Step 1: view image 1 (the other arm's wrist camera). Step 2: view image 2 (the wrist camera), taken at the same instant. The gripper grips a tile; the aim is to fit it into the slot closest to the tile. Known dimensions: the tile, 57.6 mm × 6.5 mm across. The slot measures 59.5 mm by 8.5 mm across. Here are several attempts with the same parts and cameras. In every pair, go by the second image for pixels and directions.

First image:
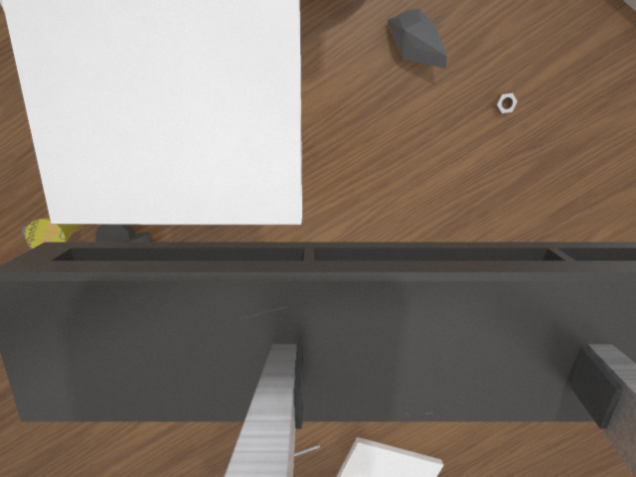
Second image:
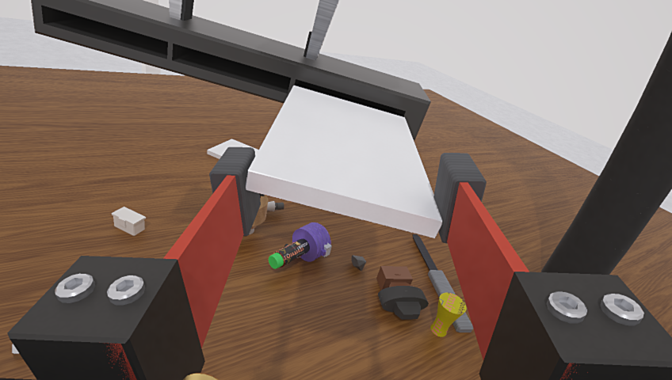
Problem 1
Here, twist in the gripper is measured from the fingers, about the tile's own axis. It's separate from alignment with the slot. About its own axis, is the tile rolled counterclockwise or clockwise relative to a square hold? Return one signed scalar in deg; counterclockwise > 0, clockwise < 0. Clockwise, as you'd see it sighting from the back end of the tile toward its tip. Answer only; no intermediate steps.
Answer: -15
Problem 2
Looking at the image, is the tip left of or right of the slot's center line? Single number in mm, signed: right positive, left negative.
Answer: -0.5
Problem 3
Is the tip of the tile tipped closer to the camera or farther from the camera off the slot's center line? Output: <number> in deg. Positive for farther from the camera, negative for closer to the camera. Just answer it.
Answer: 0
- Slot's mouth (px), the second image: [349, 103]

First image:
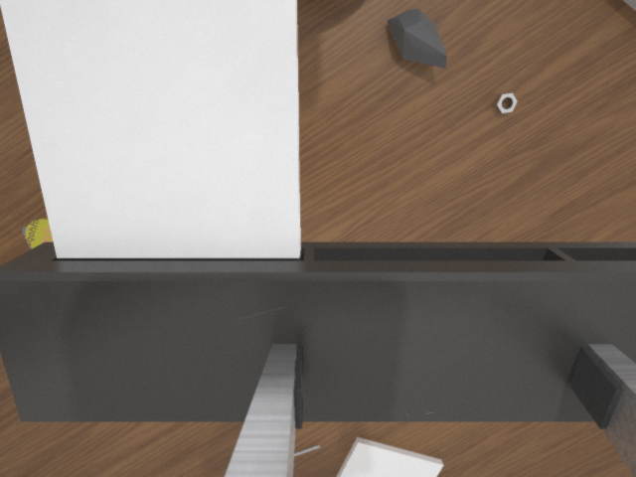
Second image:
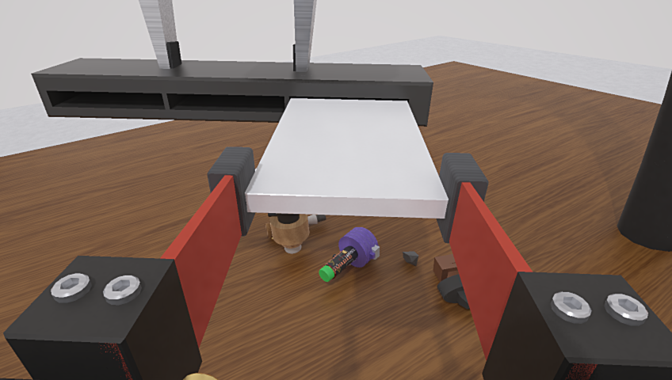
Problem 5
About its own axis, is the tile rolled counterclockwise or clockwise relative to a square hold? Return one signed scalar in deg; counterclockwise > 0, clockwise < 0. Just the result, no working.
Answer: 0
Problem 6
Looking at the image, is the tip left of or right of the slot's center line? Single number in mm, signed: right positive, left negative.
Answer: 0.0
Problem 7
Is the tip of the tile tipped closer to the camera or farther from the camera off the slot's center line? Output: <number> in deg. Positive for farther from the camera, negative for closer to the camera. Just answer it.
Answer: 0
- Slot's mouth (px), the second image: [348, 105]

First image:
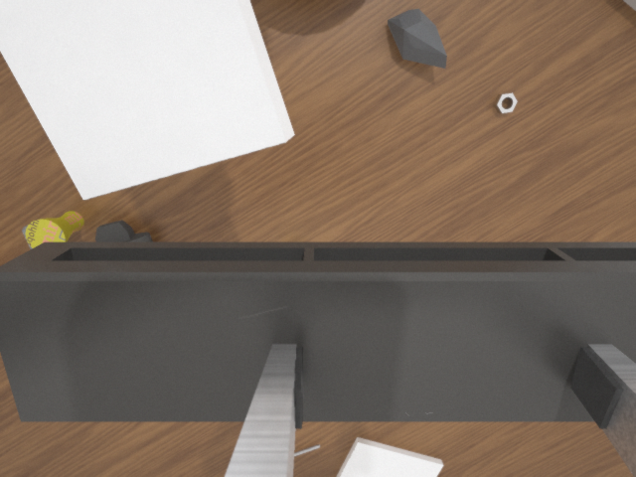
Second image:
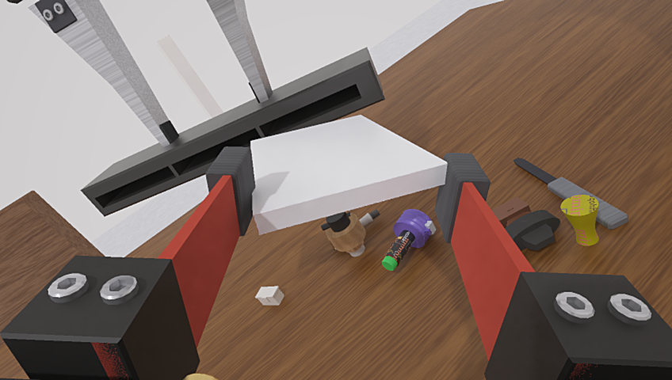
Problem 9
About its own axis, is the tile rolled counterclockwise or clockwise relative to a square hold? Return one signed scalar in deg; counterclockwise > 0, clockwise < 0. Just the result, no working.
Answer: 12
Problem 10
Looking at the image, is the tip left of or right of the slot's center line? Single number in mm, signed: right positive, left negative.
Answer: 2.7
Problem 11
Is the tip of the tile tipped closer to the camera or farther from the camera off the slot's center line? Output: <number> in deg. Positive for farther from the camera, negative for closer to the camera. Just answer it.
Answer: 14
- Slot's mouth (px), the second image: [309, 112]

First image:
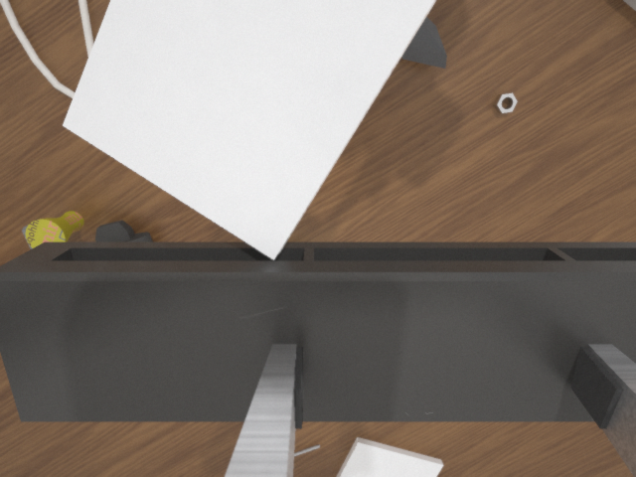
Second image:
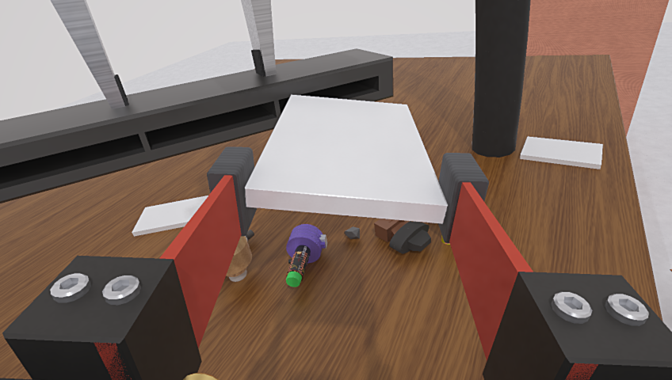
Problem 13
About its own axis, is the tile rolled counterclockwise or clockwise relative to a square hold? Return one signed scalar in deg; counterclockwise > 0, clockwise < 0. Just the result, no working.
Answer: -4
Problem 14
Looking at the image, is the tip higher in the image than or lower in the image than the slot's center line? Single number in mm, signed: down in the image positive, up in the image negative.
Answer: 1.6
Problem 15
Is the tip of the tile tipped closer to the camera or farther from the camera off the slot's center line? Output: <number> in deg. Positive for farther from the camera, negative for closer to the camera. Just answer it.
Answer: 27
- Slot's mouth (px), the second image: [332, 95]

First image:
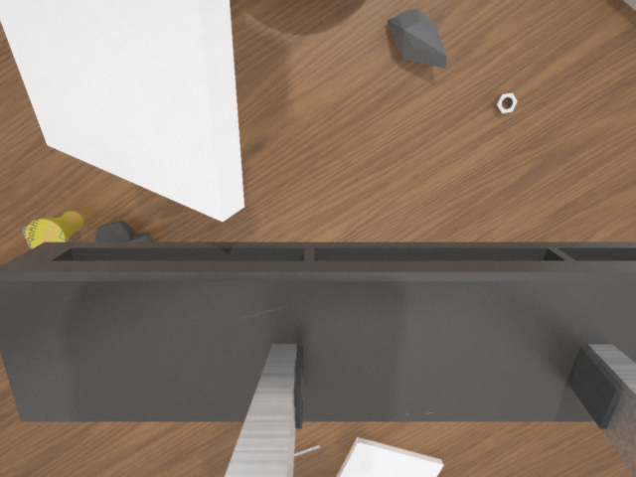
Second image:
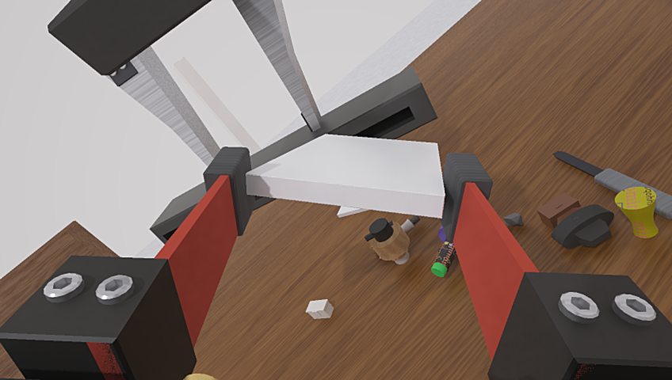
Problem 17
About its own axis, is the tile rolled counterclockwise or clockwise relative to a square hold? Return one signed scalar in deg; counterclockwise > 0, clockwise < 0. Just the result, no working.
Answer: -1
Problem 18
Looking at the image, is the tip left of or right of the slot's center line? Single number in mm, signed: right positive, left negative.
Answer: 7.6
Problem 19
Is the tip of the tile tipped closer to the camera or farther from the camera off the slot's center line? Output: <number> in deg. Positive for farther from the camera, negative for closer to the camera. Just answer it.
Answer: 16
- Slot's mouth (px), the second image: [363, 137]
